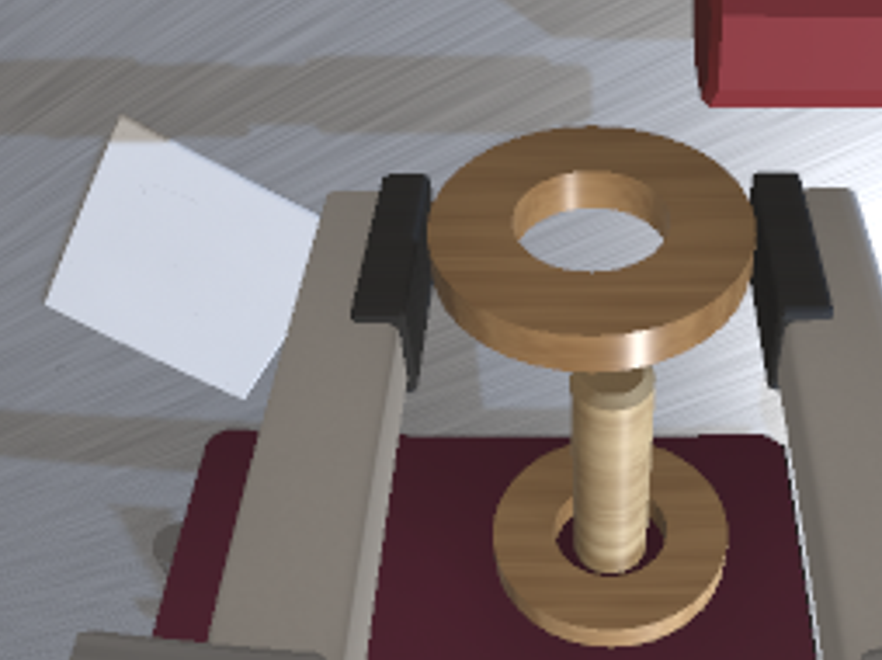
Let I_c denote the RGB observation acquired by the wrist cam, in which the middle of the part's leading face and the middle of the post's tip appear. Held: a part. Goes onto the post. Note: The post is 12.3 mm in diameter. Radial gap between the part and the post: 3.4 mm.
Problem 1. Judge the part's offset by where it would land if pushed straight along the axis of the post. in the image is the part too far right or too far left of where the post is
too far left
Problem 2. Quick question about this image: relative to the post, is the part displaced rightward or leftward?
It's displaced leftward.
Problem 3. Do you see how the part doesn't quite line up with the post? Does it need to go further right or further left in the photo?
It needs to go further right.
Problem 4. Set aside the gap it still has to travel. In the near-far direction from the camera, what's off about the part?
It's too near the camera.
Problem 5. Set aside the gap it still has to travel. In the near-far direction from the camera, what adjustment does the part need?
Move it farther from the camera.
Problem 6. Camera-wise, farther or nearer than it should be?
Nearer
